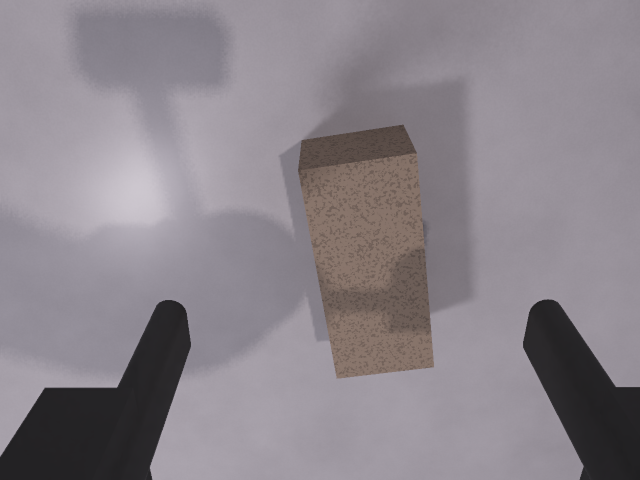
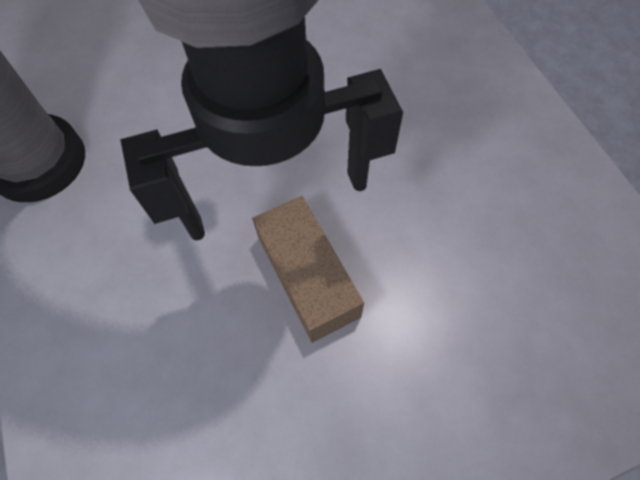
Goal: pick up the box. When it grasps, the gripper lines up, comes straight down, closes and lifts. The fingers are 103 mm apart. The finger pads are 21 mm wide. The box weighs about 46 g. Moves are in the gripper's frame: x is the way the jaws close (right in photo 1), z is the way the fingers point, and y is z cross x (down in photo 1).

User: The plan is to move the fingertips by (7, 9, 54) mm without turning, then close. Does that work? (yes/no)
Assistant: no

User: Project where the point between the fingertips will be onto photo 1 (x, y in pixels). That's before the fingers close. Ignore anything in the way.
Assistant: (367, 266)

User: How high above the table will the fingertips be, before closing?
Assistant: 47 mm

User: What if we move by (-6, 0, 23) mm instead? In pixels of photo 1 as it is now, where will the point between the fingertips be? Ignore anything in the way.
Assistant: (336, 287)

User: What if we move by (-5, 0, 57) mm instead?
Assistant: (337, 241)
